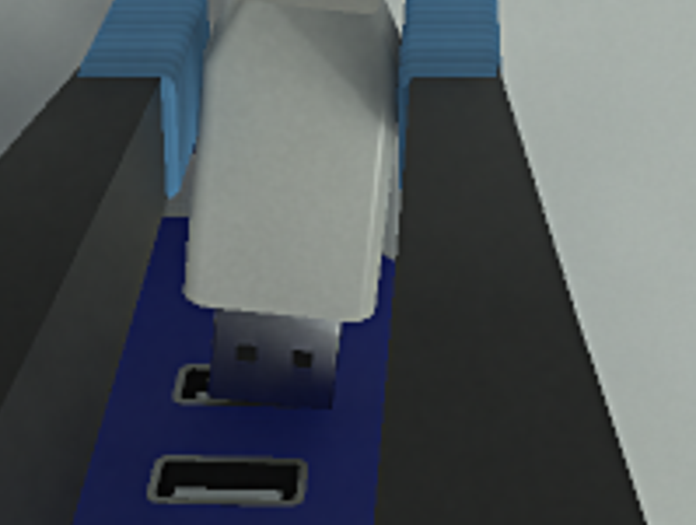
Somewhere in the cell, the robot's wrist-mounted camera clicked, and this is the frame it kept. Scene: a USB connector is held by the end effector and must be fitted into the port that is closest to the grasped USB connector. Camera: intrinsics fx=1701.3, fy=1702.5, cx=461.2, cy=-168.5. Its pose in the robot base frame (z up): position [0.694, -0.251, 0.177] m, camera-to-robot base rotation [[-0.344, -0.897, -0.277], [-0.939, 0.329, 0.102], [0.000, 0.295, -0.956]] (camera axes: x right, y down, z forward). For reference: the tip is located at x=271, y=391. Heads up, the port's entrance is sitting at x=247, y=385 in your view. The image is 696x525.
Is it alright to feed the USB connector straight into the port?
No. Swing the USB connector's tail end 5.0° to the left and 2.5° away from the viewer, pivoting on its tip. Shift the USB connector 2.4 mm to the left and 2.1 mm away from the viewer. Then slide it straight in.
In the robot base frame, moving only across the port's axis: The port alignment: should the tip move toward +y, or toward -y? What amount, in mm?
+y, 2.4 mm
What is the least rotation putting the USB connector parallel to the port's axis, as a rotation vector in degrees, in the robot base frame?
[1, 2, 5]
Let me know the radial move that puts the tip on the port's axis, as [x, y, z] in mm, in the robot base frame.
[1.0, 2.4, -1.8]
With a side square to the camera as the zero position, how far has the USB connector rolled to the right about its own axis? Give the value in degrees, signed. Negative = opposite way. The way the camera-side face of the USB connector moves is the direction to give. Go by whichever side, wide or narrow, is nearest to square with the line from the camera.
-2.5
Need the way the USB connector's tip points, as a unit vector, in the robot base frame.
[-0.89, 0.45, -0.03]
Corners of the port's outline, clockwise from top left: x=187, y=368, x=313, y=371, x=309, y=402, x=179, y=399
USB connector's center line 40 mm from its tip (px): x=309, y=18
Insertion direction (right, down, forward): [-0.03, 0.96, 0.29]
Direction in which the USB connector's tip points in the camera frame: [-0.12, 0.94, 0.32]
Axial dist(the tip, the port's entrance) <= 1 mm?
Yes
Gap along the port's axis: 0.7 mm
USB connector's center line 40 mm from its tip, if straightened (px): x=270, y=9
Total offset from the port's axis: 3.2 mm
